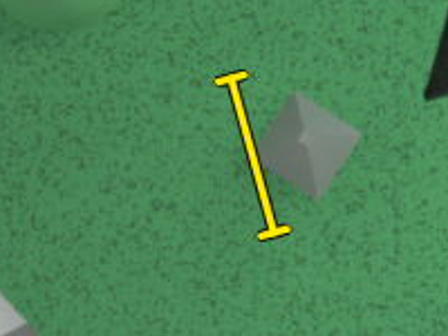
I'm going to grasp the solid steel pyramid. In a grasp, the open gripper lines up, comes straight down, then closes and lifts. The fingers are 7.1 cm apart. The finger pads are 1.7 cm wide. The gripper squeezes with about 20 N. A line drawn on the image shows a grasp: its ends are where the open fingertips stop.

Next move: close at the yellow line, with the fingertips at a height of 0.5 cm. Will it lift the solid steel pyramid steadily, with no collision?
No.
